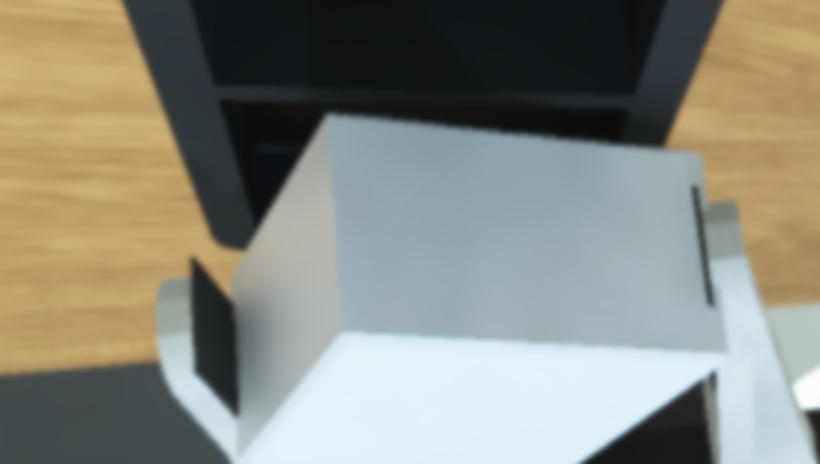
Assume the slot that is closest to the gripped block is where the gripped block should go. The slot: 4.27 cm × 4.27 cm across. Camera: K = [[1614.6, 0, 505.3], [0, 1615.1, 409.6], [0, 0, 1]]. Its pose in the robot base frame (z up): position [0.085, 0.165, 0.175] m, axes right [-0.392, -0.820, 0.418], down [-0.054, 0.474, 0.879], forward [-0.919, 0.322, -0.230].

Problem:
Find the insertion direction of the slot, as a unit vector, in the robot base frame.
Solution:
[-0.15, -0.39, -0.91]
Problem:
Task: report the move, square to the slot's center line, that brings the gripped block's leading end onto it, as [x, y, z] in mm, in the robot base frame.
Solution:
[-3.2, 4.9, -1.6]
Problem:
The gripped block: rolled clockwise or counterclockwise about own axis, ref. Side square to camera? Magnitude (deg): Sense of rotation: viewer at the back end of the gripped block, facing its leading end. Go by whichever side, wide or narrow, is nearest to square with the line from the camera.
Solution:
Clockwise, 23 deg
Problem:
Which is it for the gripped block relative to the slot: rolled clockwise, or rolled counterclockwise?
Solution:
Clockwise
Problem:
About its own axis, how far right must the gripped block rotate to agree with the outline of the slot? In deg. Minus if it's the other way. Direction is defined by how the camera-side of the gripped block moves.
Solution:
-19
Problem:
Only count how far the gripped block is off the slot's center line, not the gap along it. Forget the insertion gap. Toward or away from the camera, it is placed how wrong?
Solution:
Too much toward the camera
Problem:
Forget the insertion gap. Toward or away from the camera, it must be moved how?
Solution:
Away from the camera
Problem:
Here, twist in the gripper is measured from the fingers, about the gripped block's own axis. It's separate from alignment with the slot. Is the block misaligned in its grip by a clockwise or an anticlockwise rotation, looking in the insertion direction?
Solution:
Clockwise
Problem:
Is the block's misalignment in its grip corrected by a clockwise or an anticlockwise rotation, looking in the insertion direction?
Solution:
Anticlockwise
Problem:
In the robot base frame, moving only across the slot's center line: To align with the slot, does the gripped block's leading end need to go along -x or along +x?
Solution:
-x
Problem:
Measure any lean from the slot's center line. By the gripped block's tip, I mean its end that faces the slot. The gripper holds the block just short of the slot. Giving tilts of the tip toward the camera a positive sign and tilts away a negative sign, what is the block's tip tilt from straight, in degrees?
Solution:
-6°
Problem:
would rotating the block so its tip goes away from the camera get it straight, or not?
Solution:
no
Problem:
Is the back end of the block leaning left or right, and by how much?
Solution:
Right, 5°
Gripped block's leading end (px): (451, 214)
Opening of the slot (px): (424, 177)
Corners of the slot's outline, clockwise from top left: (217, 99), (631, 108), (587, 239), (256, 233)
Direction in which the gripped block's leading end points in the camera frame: [-0.09, -0.95, 0.30]
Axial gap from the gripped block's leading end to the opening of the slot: 6.3 mm
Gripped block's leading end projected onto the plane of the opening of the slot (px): (452, 161)
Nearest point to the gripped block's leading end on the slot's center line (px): (423, 229)
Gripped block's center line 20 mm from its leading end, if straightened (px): (450, 388)
